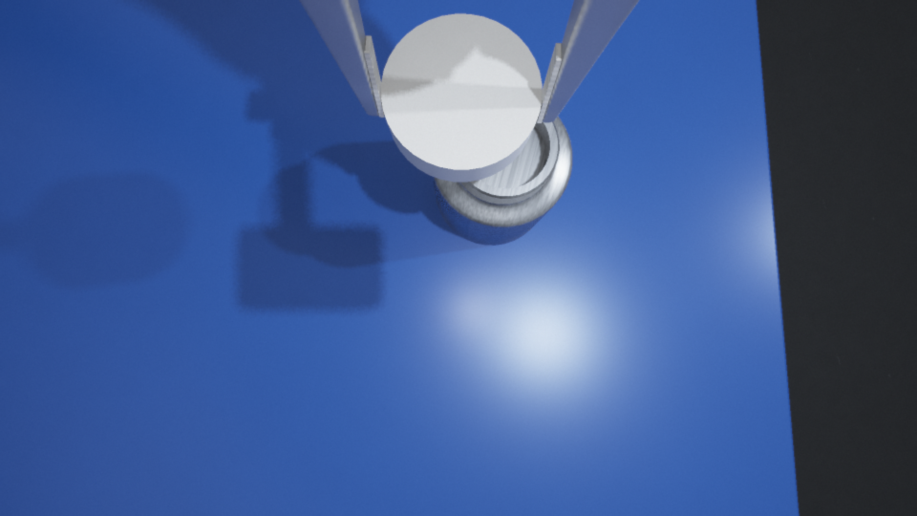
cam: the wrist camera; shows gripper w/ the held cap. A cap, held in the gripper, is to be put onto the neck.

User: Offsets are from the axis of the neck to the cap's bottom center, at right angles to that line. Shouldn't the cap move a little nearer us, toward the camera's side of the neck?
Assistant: No

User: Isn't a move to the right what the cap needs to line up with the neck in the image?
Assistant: Yes

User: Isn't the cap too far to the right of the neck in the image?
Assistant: No
